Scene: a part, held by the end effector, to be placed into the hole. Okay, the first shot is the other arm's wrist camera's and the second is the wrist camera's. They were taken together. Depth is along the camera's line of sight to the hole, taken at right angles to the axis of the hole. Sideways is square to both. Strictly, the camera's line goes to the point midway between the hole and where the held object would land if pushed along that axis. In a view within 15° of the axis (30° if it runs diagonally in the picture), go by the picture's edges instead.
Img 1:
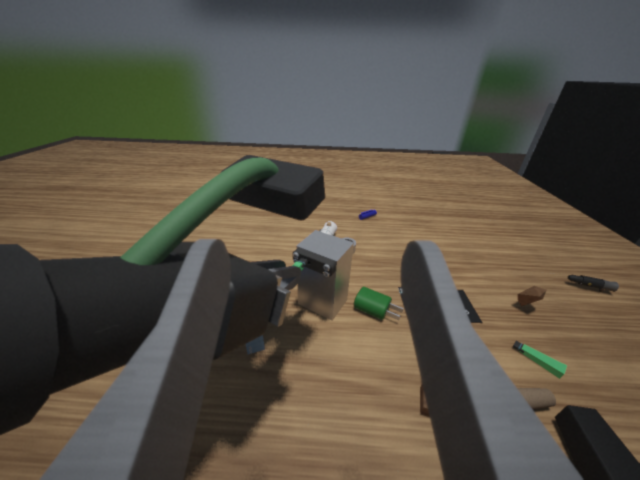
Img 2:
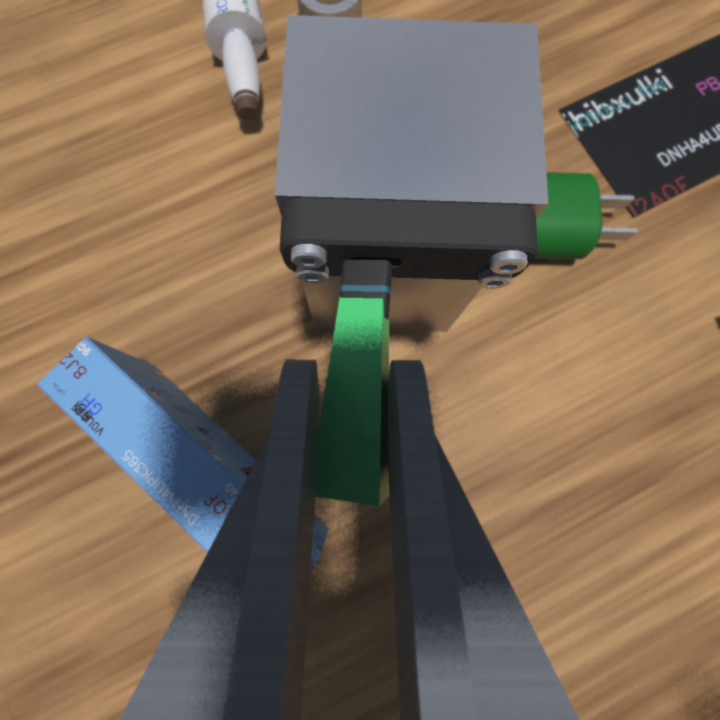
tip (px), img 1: (304, 260)
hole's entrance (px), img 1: (306, 261)
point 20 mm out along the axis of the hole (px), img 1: (294, 272)
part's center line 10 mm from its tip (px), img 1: (298, 266)
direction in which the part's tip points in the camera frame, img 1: [0.55, -0.57, 0.61]
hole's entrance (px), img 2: (376, 262)
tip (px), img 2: (367, 262)
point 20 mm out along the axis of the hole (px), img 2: (373, 366)
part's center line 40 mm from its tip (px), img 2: (350, 483)
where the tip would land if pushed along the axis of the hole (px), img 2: (367, 256)
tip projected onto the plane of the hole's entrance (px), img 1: (305, 259)
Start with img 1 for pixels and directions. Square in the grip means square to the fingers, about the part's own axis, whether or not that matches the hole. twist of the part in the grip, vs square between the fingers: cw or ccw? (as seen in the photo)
ccw
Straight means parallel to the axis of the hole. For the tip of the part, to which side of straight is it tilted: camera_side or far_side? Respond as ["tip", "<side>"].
["tip", "camera_side"]
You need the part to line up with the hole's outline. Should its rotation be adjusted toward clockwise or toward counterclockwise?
It should be adjusted toward clockwise.
